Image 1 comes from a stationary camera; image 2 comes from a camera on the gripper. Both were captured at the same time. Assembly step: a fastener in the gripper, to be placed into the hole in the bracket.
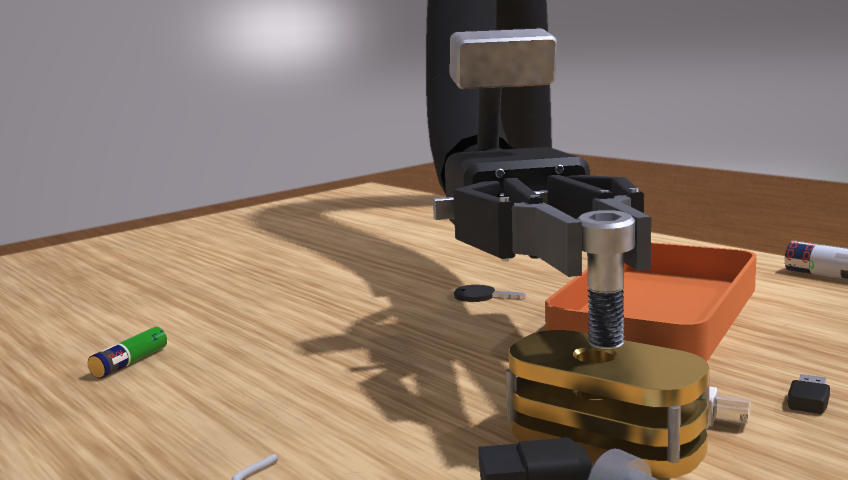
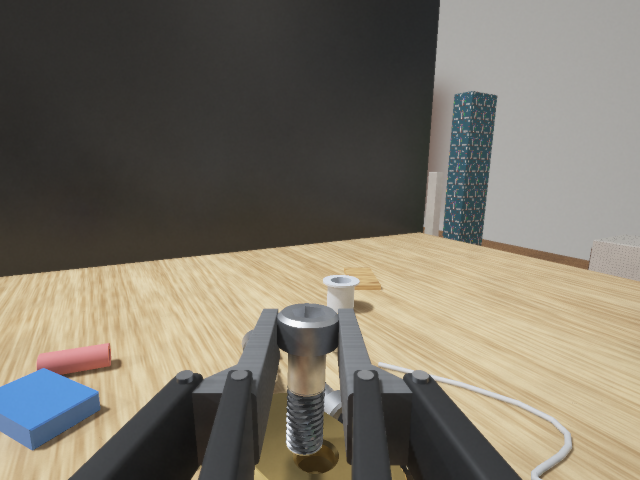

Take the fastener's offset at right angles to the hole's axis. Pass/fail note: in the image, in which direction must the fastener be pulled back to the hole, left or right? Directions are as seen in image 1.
Left

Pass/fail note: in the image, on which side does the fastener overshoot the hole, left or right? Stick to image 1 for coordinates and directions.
Right

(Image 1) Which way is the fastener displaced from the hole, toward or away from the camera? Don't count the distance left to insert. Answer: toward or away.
away

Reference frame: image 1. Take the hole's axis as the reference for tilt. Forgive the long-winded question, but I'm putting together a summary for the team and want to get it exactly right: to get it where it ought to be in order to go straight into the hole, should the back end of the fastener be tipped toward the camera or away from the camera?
Away

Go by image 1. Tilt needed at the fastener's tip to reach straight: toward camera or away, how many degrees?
Toward, 3°
